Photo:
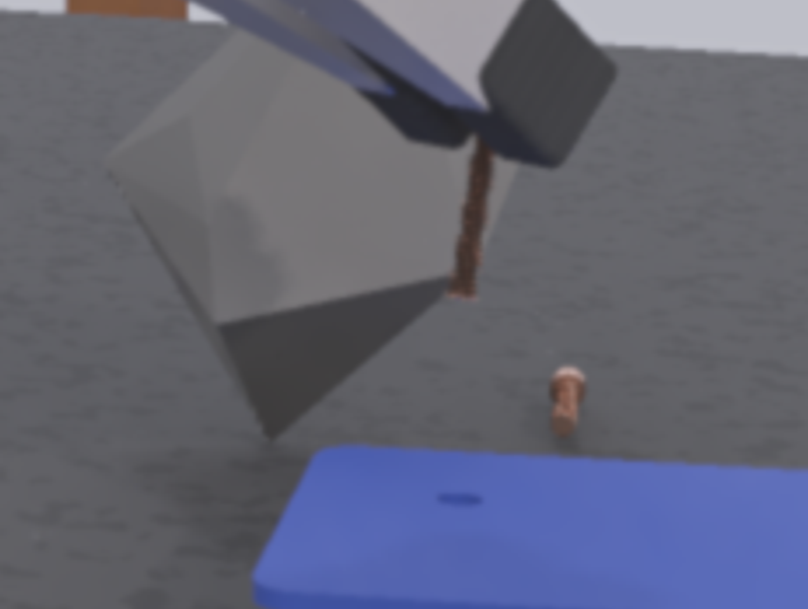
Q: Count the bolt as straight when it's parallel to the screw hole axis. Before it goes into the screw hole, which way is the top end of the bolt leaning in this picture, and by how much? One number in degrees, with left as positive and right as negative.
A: -7°
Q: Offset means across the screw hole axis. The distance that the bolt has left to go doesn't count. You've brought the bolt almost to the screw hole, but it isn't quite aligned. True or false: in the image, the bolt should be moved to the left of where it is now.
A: False
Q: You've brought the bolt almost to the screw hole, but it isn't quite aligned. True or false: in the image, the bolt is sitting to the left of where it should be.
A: True
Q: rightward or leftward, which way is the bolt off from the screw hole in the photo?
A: leftward
